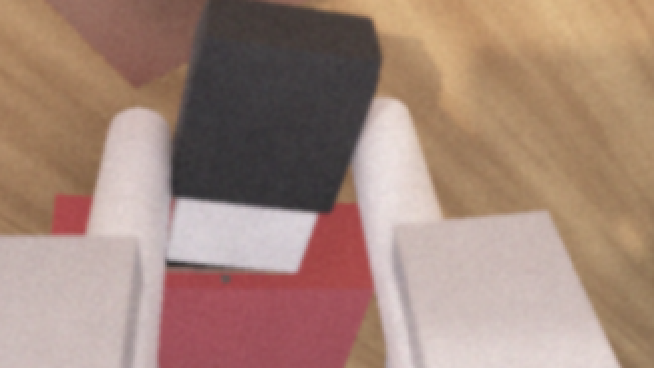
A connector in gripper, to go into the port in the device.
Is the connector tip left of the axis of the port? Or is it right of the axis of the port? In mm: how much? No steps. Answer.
right, 1.5 mm
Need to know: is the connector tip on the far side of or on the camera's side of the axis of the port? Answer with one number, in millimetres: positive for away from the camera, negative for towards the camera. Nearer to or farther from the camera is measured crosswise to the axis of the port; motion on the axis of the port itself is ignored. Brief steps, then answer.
Tip at (231, 249), port at (223, 250)
Gap along the axis ≈ 12.2 mm
Pushed straight in, it lands at (226, 284)
Its miss has a component of 34.0 px towards the camera
Scale that way ≈ 4.12 px/mm
Offset = 34.0 / 4.12 = 8.3 mm
Answer: -8.3
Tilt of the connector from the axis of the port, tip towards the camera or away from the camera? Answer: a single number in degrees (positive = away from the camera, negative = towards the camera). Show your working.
If it were straight, the connector would be seen about 36° from end-on
It's seen about 42° from end-on
Its back end leans 42 - 36 = 6° away from the camera, so its tip points towards the camera
Answer: -6
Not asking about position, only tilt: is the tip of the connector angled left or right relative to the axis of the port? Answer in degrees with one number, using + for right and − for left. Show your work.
Tip at (231, 249)
50 mm back along its center line: (292, 33)
If it were straight, that would be at (262, 50)
The difference has a component of 26.8 px right
At about 6.73 px/mm, that's 26.8 / 6.73 = 4.0 mm
Its back end leans asin(4.0 / 50) = 5° that way, so its tip points left
Answer: -5
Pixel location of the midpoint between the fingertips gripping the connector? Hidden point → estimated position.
(261, 143)
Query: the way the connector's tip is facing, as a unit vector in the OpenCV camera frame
[-0.23, 0.84, 0.49]
